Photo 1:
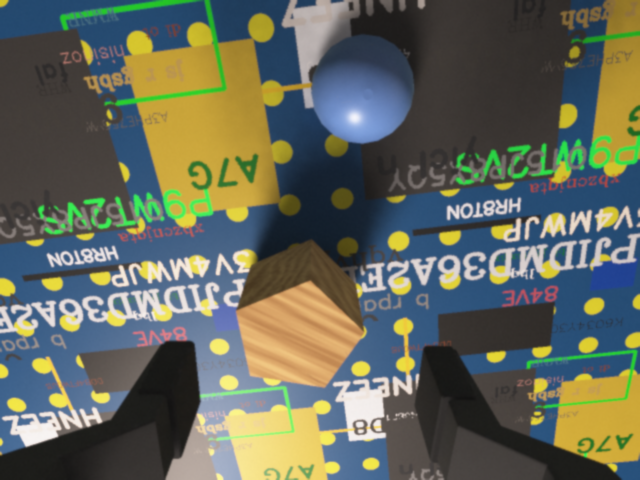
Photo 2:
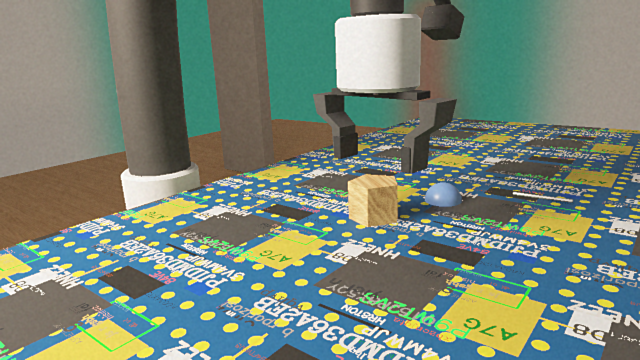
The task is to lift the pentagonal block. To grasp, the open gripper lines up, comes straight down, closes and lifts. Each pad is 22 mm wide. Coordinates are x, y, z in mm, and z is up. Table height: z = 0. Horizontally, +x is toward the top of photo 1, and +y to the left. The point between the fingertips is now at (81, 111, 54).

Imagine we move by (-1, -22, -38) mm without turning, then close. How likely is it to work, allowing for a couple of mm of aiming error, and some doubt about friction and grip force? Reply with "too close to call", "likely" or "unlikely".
unlikely

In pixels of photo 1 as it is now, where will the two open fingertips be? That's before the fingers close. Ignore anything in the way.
(278, 309) and (450, 313)
